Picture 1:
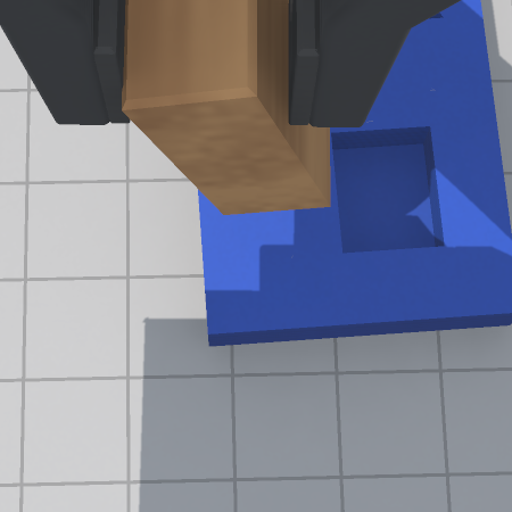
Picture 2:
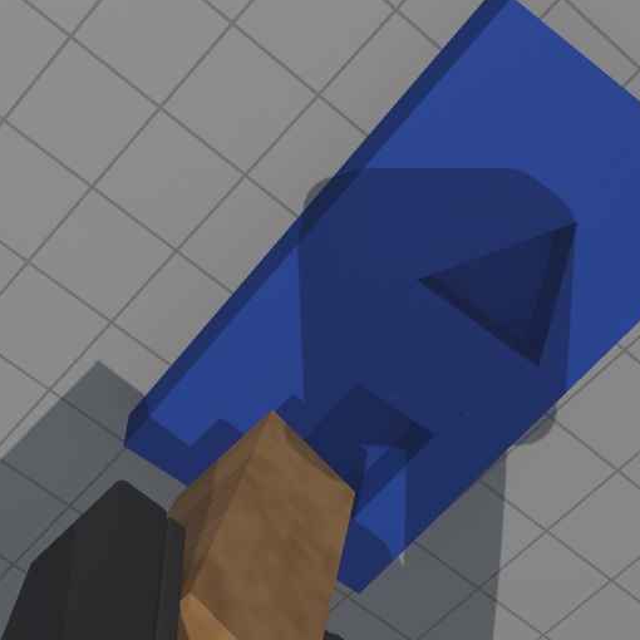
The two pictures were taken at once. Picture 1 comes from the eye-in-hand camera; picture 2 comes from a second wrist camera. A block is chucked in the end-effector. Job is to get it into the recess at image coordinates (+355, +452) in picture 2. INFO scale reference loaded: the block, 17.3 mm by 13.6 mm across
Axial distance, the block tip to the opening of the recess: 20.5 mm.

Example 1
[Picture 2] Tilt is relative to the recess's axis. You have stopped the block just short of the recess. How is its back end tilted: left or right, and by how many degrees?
Left, 12°
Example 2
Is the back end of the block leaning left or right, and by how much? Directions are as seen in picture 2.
Left, 12°
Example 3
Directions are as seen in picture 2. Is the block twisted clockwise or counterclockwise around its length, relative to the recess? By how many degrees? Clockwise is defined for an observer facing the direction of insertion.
clockwise, 5 degrees
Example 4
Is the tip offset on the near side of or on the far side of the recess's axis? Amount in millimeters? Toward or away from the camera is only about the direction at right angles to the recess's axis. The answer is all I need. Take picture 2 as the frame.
near side, 10.9 mm
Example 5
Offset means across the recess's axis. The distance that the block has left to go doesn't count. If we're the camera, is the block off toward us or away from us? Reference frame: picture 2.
toward us
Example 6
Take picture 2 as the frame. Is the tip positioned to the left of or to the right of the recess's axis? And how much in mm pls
left, 12.3 mm
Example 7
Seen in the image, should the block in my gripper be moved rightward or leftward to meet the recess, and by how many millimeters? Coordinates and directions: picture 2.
Rightward, 12.3 mm
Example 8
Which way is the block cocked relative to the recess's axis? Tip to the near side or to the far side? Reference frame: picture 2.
far side
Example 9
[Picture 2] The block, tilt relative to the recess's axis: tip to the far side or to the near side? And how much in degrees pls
far side, 11 degrees
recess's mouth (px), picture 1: [387, 188]
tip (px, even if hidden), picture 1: [277, 146]
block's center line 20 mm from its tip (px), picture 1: [234, 84]
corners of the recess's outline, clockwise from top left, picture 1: [330, 132], [430, 126], [444, 246], [342, 253]
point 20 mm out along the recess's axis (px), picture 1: [406, 133]
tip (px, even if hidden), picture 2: [265, 491]
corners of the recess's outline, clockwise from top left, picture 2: [357, 382], [435, 435], [353, 518], [276, 468]
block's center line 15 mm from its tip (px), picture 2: [237, 562]
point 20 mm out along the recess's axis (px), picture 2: [373, 552]
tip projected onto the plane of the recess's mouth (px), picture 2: [261, 395]
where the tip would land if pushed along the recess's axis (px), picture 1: [272, 201]
